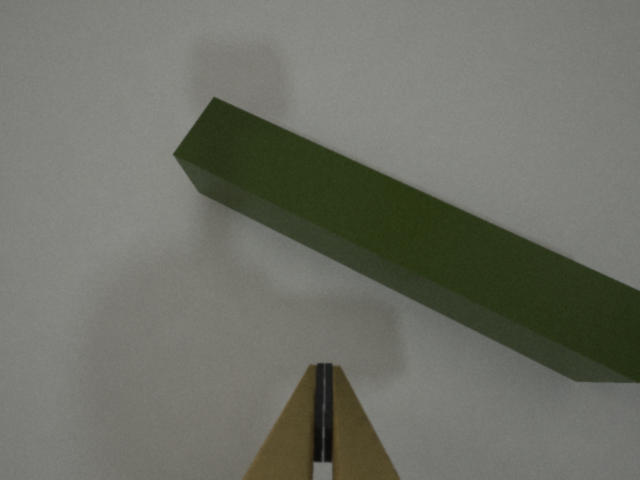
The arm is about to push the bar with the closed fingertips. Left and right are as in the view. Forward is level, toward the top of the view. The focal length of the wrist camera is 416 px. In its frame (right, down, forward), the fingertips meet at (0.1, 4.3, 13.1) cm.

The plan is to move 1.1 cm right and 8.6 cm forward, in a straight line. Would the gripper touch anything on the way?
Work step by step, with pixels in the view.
Path of the gripper's tip: (324, 378) to (353, 139)
Height above the table: 2.1 cm to 2.1 cm
After 3.9 cm, a finger hits the bar at (352, 247).
Answer: Yes.
